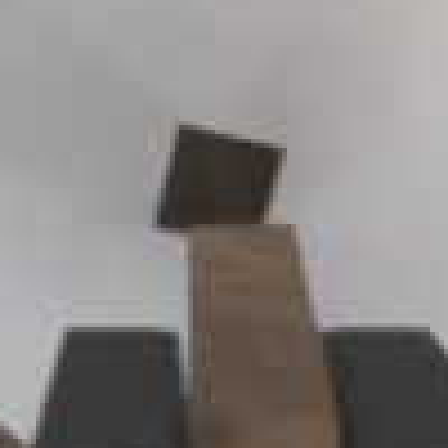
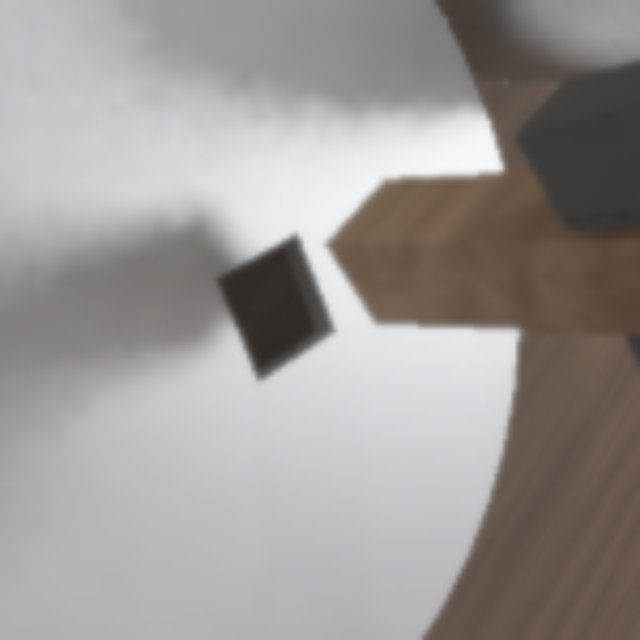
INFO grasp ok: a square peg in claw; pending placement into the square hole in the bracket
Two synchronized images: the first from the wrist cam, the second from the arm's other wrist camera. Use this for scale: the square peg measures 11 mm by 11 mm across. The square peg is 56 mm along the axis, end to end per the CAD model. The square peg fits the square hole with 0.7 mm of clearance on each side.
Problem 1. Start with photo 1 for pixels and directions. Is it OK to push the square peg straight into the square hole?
No. Turn the square peg 15° clockwise, as seen from its tail end. Shift the square peg 6.6 mm toward the viewer. Then push it straight in.

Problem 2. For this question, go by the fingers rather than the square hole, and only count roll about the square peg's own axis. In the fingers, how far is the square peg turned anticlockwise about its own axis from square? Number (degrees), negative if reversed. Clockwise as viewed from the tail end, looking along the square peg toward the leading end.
2
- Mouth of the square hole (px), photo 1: (219, 189)
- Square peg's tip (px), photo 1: (242, 275)
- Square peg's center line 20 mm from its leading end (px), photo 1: (248, 335)
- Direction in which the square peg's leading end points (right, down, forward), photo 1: [0.05, -0.35, 0.94]
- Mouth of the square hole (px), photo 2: (278, 306)
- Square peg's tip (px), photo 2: (379, 251)
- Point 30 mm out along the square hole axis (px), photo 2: (476, 301)
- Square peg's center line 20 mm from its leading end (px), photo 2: (522, 250)
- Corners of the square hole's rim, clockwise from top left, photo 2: (215, 278), (298, 230), (337, 332), (258, 383)
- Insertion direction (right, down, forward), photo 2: [-0.71, 0.00, 0.70]
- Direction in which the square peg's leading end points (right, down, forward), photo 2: [-0.73, -0.03, 0.69]
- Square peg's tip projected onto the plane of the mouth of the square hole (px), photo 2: (304, 255)
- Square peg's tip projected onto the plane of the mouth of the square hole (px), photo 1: (235, 244)
